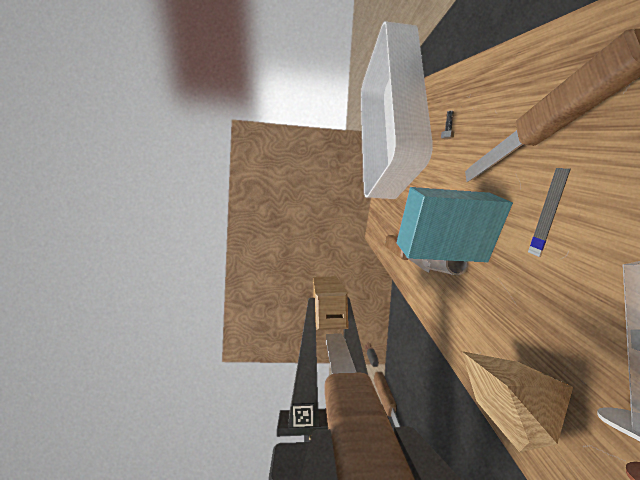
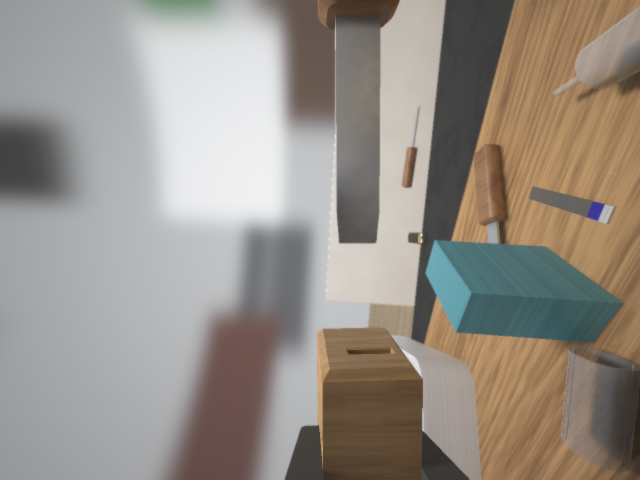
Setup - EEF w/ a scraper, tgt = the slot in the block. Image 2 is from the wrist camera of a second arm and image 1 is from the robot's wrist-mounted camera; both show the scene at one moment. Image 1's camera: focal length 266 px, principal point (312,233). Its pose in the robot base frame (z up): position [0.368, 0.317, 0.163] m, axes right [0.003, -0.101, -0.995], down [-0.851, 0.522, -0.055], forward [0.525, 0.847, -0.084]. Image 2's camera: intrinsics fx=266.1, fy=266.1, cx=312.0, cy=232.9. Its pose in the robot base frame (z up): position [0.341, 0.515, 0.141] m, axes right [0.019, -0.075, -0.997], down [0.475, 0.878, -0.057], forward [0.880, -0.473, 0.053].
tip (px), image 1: (333,334)
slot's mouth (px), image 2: (370,350)
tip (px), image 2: (357,243)
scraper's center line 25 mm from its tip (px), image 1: (338,352)
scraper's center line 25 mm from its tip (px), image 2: (357,142)
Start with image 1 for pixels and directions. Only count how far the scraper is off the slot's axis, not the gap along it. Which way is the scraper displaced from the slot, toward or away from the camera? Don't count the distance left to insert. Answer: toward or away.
away
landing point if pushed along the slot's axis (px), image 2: (357,354)
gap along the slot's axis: 28.9 mm
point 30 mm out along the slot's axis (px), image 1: (340,332)
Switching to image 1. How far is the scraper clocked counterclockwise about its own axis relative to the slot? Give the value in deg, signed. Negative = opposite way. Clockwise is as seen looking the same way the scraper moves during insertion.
-0.6
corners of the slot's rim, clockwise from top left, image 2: (347,348), (390,347), (393,352), (349,353)
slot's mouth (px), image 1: (334,316)
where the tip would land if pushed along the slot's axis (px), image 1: (329,318)
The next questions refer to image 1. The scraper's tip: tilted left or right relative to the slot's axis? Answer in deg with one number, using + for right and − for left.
0.0
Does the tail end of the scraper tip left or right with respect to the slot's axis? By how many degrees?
0.0°
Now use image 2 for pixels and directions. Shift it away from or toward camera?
Away
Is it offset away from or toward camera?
Toward
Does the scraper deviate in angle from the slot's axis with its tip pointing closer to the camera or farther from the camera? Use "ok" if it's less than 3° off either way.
ok
